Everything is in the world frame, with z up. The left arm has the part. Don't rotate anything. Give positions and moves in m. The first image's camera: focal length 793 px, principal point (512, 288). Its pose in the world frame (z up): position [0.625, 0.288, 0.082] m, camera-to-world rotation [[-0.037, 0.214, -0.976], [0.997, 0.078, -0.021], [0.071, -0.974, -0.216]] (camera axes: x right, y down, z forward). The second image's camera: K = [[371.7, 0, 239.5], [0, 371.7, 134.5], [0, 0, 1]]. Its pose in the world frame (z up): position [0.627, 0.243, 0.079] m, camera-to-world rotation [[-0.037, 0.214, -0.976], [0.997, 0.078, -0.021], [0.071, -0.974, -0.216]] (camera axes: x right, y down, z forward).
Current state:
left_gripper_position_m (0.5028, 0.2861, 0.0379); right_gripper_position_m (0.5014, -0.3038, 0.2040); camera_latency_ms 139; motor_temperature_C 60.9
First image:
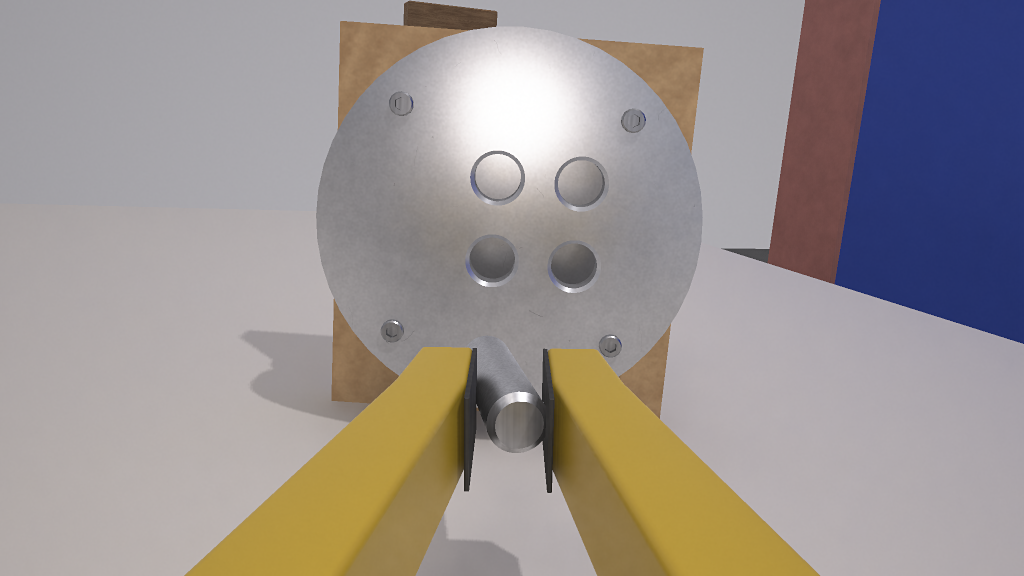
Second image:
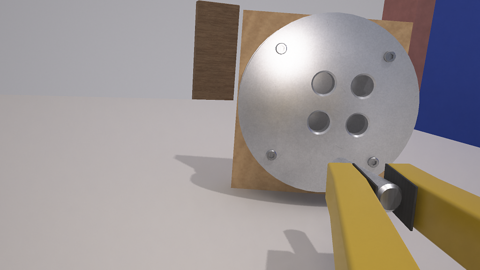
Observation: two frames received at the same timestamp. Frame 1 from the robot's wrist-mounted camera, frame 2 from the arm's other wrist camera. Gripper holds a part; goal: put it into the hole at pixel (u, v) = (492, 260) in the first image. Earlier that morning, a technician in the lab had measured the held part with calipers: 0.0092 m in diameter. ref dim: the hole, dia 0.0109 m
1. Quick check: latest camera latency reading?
139 ms
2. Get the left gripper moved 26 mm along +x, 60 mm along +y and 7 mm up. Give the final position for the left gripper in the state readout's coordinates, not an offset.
(0.5288, 0.3461, 0.0449)
